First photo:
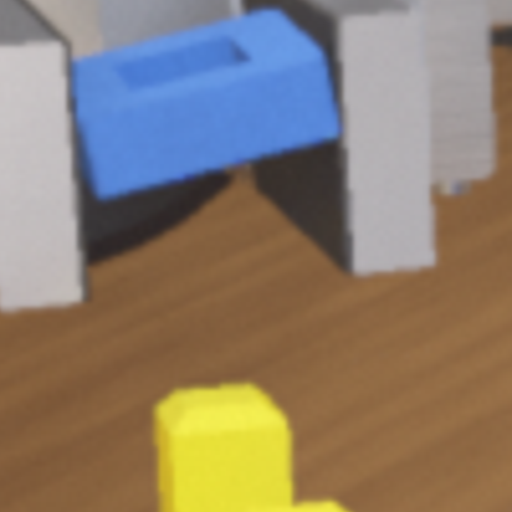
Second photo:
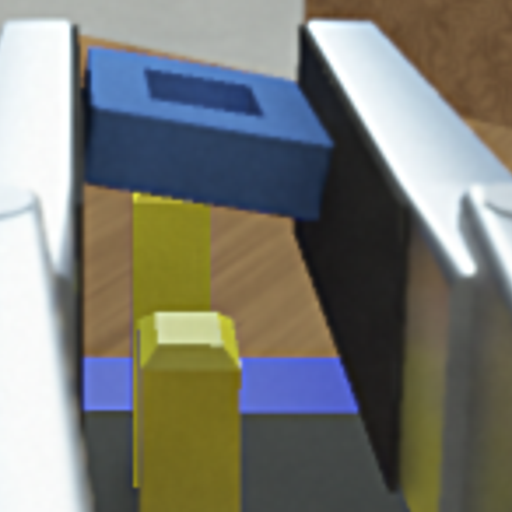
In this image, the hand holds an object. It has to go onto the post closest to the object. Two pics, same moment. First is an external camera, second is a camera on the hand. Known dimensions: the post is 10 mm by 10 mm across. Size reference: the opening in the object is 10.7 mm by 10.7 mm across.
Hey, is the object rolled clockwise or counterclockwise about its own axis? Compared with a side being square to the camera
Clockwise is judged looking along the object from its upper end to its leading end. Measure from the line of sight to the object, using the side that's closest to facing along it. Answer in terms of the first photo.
Counterclockwise

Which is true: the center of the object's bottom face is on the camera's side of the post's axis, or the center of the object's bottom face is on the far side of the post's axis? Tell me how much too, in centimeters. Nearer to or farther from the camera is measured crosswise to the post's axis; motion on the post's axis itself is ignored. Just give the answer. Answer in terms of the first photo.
Far side, 0.77 cm

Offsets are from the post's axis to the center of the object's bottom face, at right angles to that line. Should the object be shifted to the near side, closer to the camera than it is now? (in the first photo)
Yes

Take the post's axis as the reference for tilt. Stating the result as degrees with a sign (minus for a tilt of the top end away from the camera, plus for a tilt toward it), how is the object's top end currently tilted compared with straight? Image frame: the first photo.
+4.9°

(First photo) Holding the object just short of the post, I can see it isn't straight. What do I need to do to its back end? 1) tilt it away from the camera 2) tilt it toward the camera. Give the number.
1

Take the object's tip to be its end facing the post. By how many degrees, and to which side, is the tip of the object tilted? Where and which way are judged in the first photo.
9.6° to the right

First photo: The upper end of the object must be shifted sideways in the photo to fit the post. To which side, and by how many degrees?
Right, 9.6°

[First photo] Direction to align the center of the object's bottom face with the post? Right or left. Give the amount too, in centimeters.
Right, 0.05 cm

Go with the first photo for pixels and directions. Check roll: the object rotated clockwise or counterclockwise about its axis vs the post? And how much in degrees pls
Counterclockwise, 1.6 degrees

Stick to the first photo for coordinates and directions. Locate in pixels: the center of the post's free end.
x=219, y=396

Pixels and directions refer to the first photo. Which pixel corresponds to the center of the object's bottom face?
x=199, y=140

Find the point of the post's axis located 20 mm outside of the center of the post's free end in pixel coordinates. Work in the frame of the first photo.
x=207, y=168

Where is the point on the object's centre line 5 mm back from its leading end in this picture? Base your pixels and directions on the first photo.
x=186, y=85

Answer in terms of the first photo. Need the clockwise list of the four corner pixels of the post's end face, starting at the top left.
x=176, y=391, x=251, y=384, x=263, y=402, x=187, y=409

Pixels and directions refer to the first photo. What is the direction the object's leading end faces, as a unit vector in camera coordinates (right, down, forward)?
[0.19, 0.93, 0.30]

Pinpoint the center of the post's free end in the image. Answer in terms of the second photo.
x=188, y=328

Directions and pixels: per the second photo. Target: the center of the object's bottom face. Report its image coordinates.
x=188, y=163

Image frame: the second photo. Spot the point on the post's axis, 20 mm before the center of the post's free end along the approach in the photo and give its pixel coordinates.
x=189, y=143

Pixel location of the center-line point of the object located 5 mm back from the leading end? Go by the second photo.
x=198, y=113

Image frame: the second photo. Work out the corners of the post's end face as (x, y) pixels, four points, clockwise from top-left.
x=155, y=312, x=217, y=312, x=222, y=344, x=158, y=344

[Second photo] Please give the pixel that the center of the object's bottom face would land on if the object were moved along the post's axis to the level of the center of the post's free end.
x=187, y=368

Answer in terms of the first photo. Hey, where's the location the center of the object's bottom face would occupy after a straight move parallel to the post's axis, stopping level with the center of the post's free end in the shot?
x=212, y=376

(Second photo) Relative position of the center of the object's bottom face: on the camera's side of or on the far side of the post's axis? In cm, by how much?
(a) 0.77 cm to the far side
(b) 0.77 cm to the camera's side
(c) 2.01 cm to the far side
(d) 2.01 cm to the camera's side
b

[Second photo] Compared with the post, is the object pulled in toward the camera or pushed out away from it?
Pulled in
